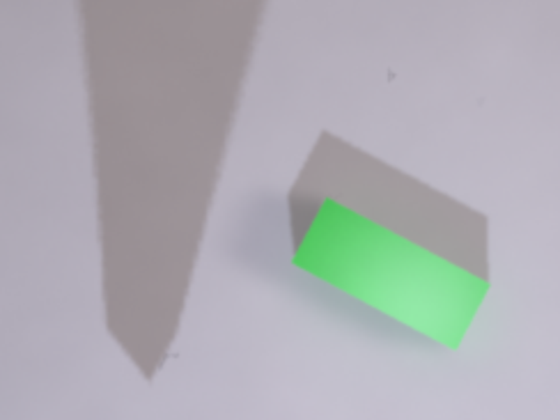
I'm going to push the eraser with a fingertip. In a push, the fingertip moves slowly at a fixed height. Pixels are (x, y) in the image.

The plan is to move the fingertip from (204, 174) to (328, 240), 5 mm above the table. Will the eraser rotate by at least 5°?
No
